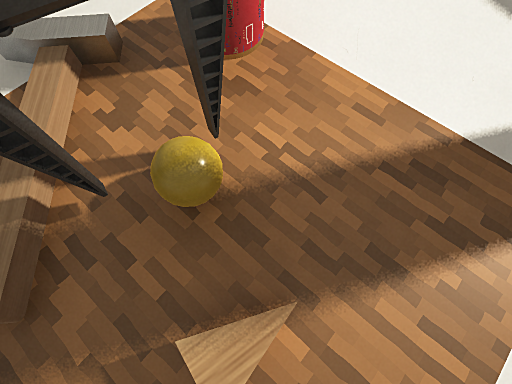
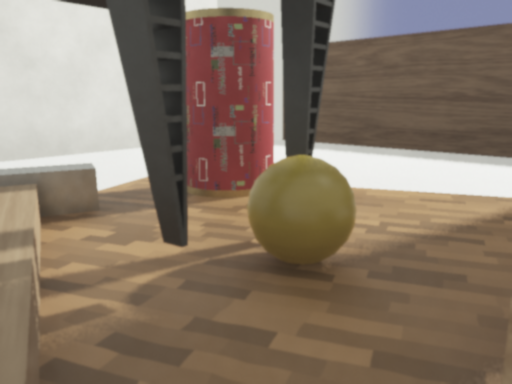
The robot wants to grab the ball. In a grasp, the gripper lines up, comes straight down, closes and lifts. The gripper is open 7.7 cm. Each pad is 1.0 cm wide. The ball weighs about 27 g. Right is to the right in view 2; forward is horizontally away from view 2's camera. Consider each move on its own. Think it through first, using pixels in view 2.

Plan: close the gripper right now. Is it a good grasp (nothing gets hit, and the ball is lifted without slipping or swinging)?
Open fingertips: [178, 242] and [294, 201]
Their height above the table: 1.7 cm
Way in: clear.
The fingers overlap it by 2.0 cm from their tips.
They only catch its edge, so the first finger pushes it aside.
Answer: No

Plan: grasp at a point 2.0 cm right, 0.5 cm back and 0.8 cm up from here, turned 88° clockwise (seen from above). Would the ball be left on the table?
Open fingertips: [221, 192] and [388, 216]
Their height above the table: 2.5 cm
Way in: clear.
The fingers overlap it by 1.9 cm from their tips.
Width at the pads: 4.3 cm
Once gripped, the pads press on it about 10° from head-on.
Weight: about 27 g
Center of mass: [301, 209], 0.2 cm horizontally from the middle of where it's gripped
The pads can hold that.
Answer: No

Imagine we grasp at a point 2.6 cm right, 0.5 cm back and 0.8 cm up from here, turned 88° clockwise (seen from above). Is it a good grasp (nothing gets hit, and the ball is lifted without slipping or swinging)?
Open fingertips: [233, 191] and [403, 215]
Their height above the table: 2.5 cm
Way in: clear.
The fingers overlap it by 1.9 cm from their tips.
Width at the pads: 4.3 cm
Once gripped, the pads press on it about 10° from head-on.
Weight: about 27 g
Center of mass: [301, 209], 0.1 cm horizontally from the middle of where it's gripped
The pads can hold that.
Answer: Yes.
